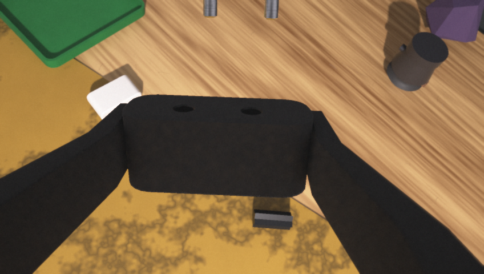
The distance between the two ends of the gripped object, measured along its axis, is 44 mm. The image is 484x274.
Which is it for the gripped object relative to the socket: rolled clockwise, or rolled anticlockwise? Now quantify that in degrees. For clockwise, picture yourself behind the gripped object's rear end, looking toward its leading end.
Anticlockwise, 1°
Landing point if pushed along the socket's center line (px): (238, 84)
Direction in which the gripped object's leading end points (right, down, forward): [-0.03, 0.91, 0.42]
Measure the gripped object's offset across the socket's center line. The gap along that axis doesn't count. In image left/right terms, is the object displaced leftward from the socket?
No
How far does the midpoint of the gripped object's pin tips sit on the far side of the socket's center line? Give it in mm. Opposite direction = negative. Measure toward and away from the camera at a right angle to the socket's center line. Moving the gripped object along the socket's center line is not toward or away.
+24.2
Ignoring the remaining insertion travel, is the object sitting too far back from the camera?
Yes.
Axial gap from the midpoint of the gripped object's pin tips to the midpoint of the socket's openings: 21.5 mm
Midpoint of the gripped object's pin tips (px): (240, 18)
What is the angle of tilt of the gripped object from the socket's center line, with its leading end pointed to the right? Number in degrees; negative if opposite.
0
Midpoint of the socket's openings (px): (217, 109)
